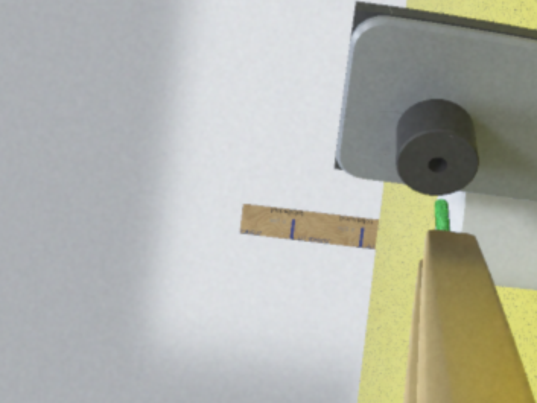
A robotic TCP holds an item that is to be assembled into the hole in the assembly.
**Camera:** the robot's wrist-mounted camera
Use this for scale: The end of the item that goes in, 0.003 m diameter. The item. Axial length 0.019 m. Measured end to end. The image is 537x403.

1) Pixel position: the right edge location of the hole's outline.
(447, 164)

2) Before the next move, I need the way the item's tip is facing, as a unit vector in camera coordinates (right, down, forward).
[0.00, -0.68, 0.74]

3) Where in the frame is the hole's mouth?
(437, 164)

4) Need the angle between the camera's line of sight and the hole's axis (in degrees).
36°

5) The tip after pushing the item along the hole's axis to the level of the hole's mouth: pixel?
(439, 175)

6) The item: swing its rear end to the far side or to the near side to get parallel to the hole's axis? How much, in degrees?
0°

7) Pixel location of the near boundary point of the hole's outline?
(437, 157)

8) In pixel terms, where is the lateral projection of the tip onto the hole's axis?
(439, 193)

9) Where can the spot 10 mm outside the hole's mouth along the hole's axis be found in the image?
(439, 195)

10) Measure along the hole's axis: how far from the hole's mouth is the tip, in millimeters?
9.5 mm

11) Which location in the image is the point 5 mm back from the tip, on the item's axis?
(442, 220)

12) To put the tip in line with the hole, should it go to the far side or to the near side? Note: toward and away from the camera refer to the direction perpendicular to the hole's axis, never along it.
near side

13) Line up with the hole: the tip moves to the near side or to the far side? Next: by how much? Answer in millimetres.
near side, 2.7 mm

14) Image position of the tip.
(441, 204)
